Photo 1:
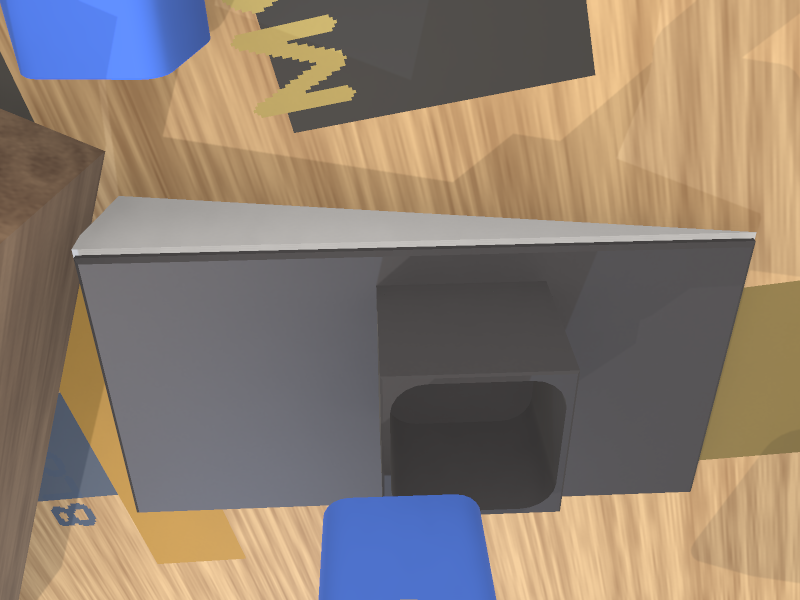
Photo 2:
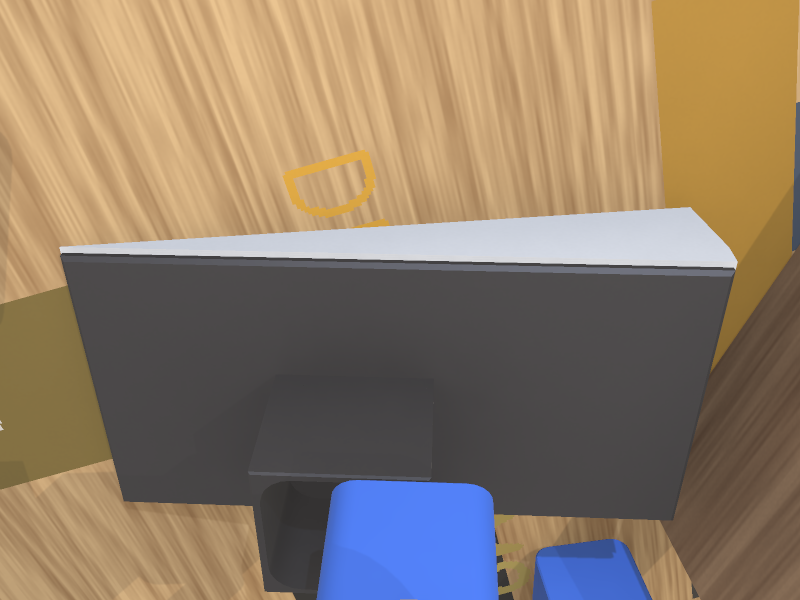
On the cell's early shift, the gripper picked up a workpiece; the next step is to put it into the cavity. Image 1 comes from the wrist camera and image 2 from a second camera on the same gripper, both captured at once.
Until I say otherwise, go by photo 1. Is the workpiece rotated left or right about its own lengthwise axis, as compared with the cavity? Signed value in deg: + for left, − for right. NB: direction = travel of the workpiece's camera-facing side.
0
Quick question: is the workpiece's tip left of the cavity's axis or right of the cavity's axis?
left
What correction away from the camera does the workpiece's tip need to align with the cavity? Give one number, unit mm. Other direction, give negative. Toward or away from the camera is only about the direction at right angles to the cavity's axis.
-12.4
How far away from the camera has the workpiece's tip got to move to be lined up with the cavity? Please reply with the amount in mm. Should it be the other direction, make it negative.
-12.4
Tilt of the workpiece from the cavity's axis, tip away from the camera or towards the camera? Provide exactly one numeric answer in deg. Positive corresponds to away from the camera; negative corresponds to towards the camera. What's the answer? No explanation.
+4
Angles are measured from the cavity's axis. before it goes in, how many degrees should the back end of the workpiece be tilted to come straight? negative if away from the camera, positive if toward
-4°
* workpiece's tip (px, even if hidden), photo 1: x=402, y=553
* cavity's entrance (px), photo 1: x=476, y=450
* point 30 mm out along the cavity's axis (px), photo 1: x=502, y=597
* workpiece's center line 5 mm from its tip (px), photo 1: x=403, y=575
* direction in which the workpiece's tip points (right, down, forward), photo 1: [-0.04, -0.47, 0.88]
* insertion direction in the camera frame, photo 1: [-0.05, -0.53, 0.84]
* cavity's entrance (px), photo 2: x=342, y=539
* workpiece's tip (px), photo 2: x=411, y=531
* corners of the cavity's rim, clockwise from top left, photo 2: x=256, y=479, x=422, y=485, x=420, y=594, x=271, y=588
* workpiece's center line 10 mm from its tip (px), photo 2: x=409, y=584
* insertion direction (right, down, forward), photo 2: [0.05, -0.53, 0.84]
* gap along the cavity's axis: 9.8 mm
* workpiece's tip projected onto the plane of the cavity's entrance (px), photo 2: x=413, y=488
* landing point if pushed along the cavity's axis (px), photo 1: x=399, y=509
